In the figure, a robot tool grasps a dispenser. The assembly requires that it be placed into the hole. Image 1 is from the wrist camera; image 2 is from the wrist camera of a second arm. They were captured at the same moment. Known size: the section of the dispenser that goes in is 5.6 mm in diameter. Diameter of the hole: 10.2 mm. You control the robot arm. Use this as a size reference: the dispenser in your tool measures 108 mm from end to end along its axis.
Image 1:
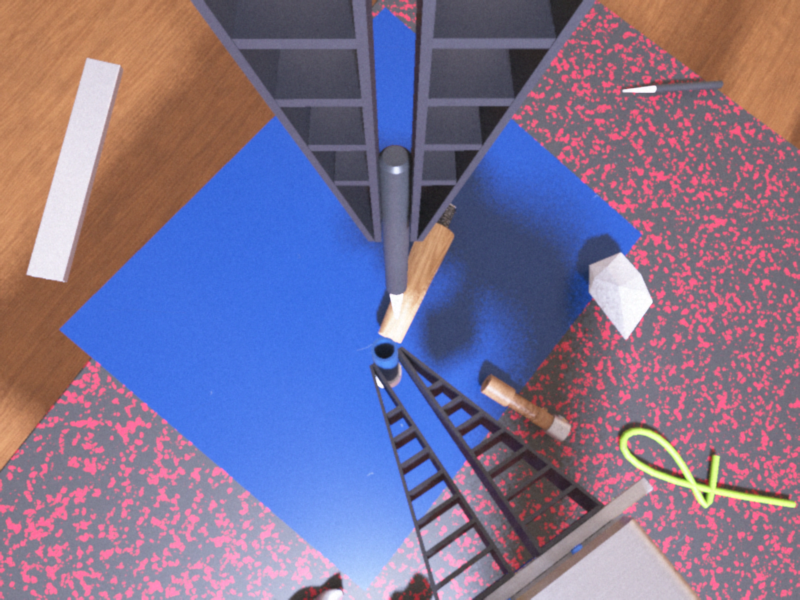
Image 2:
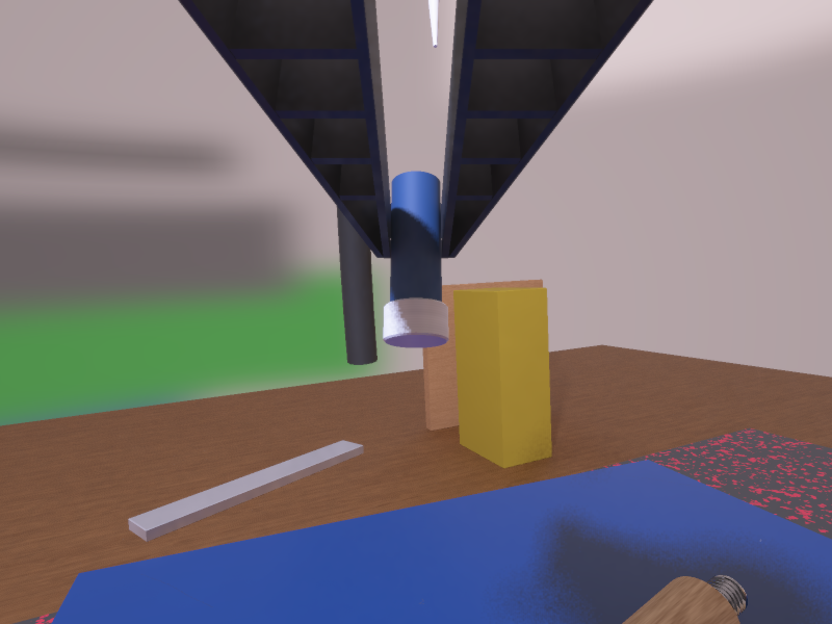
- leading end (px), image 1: (396, 317)
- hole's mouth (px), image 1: (384, 349)
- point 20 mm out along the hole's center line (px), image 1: (382, 334)
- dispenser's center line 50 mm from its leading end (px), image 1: (396, 267)
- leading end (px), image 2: (435, 46)
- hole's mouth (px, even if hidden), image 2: (415, 183)
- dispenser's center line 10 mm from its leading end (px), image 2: (434, 15)
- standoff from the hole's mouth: 4.10 cm
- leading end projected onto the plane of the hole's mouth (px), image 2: (437, 175)
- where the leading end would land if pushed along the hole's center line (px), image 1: (398, 350)
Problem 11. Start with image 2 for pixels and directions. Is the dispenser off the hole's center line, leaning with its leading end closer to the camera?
no
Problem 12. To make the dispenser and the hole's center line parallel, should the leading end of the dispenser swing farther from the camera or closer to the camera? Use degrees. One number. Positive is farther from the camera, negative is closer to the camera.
-4.1
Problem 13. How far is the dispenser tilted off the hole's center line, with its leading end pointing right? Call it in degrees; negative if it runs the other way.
1.3
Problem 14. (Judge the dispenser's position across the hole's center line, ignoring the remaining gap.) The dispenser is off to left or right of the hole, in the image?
Right
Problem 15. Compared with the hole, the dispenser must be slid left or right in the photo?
Left
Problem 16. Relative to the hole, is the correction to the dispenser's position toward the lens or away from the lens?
Away from the lens
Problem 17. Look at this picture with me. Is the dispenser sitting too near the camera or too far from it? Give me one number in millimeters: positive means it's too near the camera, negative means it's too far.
+4.2 mm
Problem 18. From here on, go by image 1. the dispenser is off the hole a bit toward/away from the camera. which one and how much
toward, 1.3 mm
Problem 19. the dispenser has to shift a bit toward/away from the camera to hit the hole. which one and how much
away, 1.3 mm
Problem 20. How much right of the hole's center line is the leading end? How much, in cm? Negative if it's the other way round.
0.69
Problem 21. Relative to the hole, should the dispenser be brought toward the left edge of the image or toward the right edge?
It should be brought toward the left edge.
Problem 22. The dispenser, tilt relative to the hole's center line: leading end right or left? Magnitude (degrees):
left, 0.6 degrees
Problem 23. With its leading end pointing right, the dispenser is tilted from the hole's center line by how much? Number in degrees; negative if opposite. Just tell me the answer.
-0.6
